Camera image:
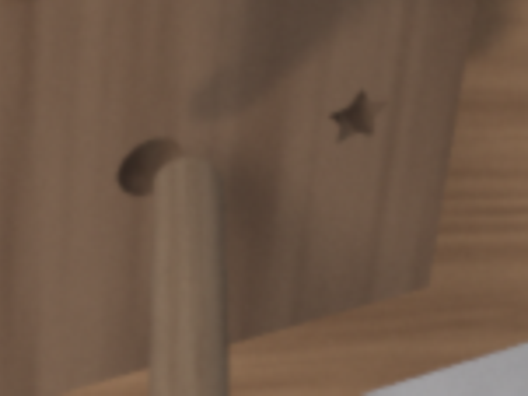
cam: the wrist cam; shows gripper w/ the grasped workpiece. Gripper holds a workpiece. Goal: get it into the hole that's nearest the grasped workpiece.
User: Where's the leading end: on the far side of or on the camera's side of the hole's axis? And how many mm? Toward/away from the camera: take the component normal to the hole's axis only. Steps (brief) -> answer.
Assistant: Leading end at (188, 185), hole at (151, 167)
Gap along the axis ≈ 7.2 mm
Pushed straight in, it lands at (161, 132)
Its miss has a component of 24.7 px towards the camera
Scale that way ≈ 7.19 px/mm
Offset = 24.7 / 7.19 = 3.4 mm
Answer: Camera's side, 3.4 mm

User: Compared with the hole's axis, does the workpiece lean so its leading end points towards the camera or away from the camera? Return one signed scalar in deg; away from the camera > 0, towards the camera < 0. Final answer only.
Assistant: +10

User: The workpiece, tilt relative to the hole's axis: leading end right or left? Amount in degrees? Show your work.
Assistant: Leading end at (188, 185)
20 mm back along its center line: (188, 363)
If it were straight, that would be at (278, 354)
The difference has a component of 83.4 px left
At about 12.33 px/mm, that's 83.4 / 12.33 = 6.8 mm
Its back end leans asin(6.8 / 20) = 20° that way, so its leading end points right
Answer: Right, 20 degrees

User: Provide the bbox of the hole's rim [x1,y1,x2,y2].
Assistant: [117, 138, 184, 196]

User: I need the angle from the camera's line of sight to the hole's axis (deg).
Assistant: 48 degrees
